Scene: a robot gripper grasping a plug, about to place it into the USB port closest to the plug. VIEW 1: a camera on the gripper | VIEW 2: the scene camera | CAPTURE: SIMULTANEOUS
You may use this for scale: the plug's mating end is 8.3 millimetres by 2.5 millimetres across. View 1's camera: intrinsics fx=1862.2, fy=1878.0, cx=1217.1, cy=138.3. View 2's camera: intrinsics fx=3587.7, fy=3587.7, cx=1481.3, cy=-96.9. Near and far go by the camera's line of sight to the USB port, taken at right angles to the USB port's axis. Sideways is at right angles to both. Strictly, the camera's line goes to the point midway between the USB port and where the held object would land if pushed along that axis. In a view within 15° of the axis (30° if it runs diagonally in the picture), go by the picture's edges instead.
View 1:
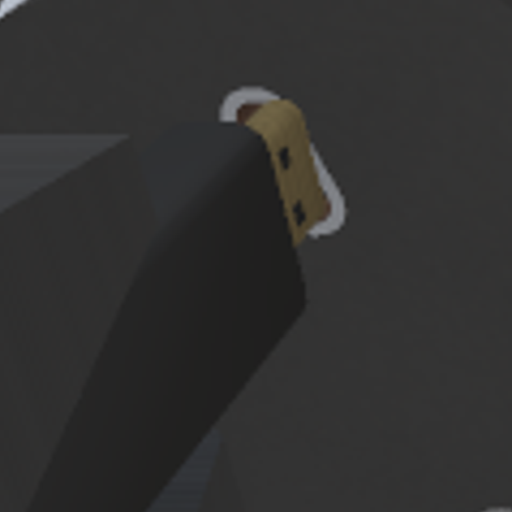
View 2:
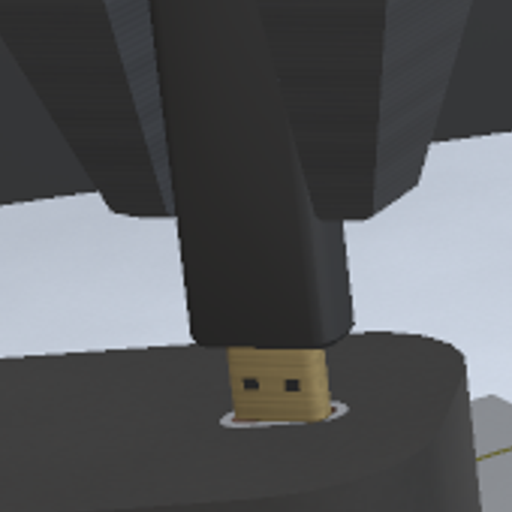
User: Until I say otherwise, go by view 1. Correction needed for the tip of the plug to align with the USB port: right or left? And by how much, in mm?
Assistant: 0.3 mm left
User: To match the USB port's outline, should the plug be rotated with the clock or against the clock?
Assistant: against
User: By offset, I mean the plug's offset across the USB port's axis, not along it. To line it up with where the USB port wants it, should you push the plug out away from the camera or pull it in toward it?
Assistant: Push out
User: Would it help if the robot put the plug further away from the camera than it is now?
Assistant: Yes
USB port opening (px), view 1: [284, 163]
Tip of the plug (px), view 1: [295, 159]
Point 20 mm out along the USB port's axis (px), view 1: [109, 353]
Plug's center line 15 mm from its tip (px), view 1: [171, 295]
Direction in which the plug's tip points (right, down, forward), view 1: [0.00, -0.47, 0.88]
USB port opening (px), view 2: [284, 414]
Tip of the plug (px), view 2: [283, 417]
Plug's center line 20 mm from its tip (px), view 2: [255, 187]
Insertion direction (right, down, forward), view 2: [0.03, 0.97, 0.23]
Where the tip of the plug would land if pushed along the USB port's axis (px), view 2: [283, 418]
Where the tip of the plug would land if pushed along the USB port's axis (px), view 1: [296, 158]
